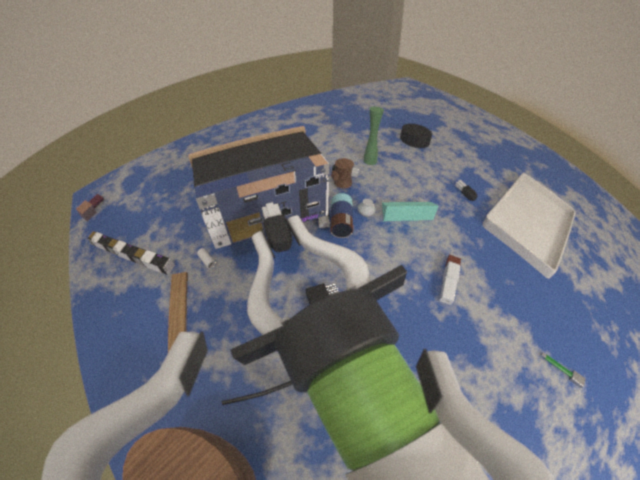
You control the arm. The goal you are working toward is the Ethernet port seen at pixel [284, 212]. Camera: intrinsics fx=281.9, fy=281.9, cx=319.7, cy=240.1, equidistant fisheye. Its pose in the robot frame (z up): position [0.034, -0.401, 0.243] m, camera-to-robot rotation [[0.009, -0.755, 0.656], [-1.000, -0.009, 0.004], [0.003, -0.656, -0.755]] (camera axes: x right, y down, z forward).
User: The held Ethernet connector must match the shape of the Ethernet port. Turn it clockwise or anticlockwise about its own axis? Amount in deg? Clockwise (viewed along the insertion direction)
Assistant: clockwise, 1 deg
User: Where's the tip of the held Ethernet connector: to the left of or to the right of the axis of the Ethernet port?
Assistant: left
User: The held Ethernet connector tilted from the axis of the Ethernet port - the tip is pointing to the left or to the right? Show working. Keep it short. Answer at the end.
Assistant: Tip at (270, 208)
30 mm back along its center line: (279, 237)
If it were straight, that would be at (282, 237)
The difference has a component of 3.0 px to the left
At about 1.52 px/mm, that's 3.0 / 1.52 = 2.0 mm
Its tail end leans asin(2.0 / 30) = 4° that way, so its tip points to the right
Final answer: right
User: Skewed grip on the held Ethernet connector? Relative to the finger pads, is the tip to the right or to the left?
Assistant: right
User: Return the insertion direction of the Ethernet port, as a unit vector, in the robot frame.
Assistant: [0.92, 0.40, 0.00]
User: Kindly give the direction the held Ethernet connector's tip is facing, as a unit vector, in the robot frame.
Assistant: [0.94, 0.33, 0.00]
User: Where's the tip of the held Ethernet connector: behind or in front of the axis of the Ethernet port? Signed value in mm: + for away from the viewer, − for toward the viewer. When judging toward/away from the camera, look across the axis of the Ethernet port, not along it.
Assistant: -38.1
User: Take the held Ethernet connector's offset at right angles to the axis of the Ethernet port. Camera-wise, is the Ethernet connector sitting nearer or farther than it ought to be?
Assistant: nearer
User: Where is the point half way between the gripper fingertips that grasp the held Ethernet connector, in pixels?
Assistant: (275, 227)
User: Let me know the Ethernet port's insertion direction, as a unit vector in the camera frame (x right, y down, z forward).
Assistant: [-0.39, -0.70, 0.60]
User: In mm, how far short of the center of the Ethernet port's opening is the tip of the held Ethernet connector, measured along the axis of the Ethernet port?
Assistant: 28.5 mm
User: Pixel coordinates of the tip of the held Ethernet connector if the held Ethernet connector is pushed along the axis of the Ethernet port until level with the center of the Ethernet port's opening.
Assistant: (261, 186)
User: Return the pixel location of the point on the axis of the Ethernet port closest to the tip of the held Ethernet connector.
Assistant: (295, 234)
